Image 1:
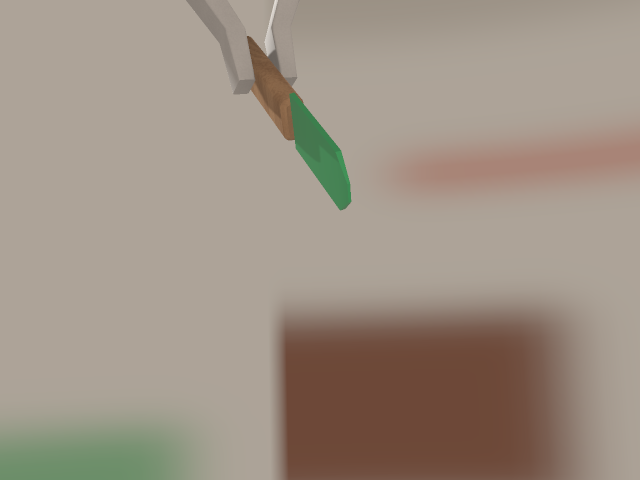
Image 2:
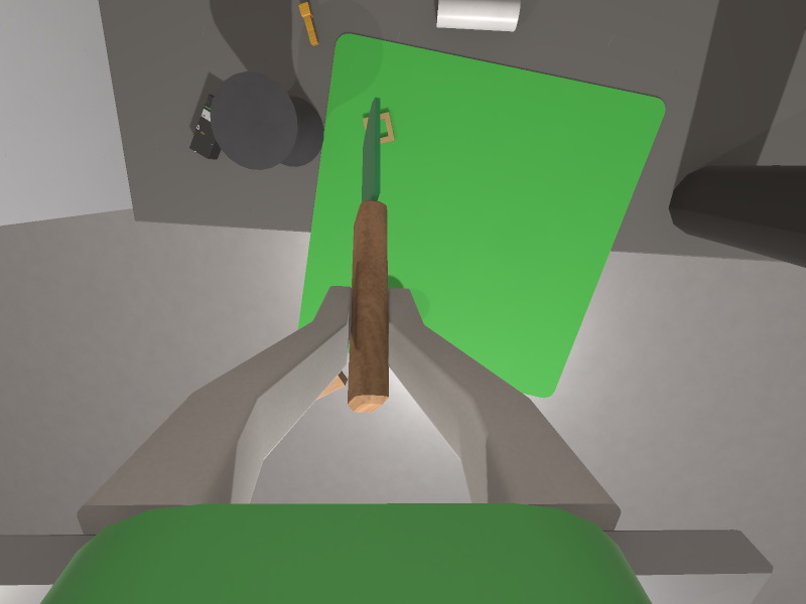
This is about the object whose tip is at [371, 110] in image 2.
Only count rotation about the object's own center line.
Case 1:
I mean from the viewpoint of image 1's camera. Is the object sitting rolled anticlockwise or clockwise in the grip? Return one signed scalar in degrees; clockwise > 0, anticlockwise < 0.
-11
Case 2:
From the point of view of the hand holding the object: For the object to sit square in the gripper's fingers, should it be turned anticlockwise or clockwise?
Anticlockwise
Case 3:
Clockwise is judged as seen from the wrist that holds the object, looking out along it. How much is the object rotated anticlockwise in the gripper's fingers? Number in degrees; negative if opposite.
-11
